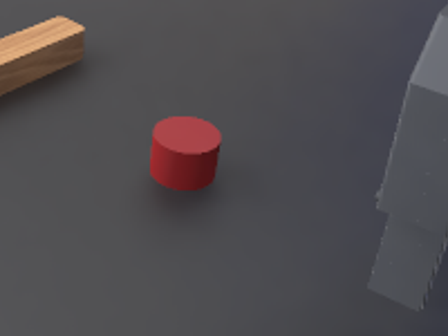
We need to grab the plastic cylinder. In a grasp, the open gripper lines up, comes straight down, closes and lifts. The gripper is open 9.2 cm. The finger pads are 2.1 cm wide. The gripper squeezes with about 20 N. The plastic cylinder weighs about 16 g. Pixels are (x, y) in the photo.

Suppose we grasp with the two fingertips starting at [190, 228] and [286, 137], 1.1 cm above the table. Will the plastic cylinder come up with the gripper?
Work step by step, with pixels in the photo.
Way in: clear.
Between the pads: nothing. They close 0.6 cm to the side of it.
Answer: No.
